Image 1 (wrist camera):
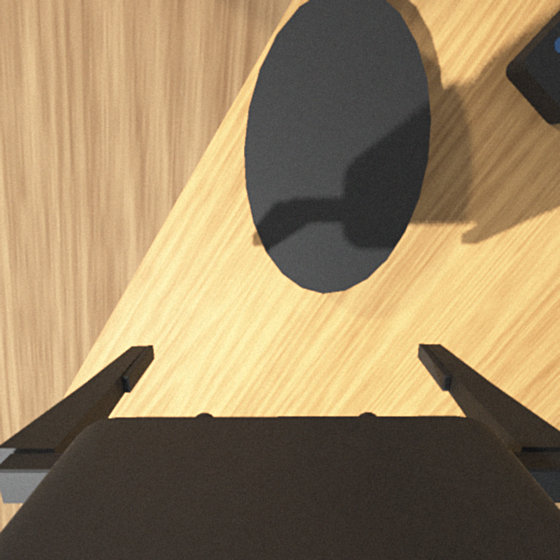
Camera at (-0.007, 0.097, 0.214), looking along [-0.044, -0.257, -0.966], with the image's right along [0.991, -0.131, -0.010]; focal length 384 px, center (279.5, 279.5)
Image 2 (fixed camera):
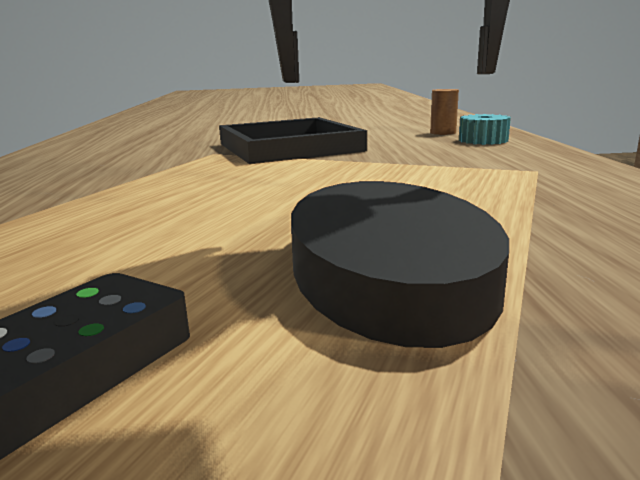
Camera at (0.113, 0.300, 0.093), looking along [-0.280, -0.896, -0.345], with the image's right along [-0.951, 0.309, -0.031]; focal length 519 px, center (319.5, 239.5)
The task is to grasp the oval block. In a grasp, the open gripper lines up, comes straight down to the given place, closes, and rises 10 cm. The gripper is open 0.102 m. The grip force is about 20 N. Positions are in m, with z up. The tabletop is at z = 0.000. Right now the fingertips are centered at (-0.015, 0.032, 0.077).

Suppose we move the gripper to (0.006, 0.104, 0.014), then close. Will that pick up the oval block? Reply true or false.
false

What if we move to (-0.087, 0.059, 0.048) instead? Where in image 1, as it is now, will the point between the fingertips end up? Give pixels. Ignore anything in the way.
(118, 288)

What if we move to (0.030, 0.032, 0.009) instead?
(366, 287)

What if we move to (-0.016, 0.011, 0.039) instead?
(287, 355)

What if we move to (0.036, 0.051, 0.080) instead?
(419, 290)
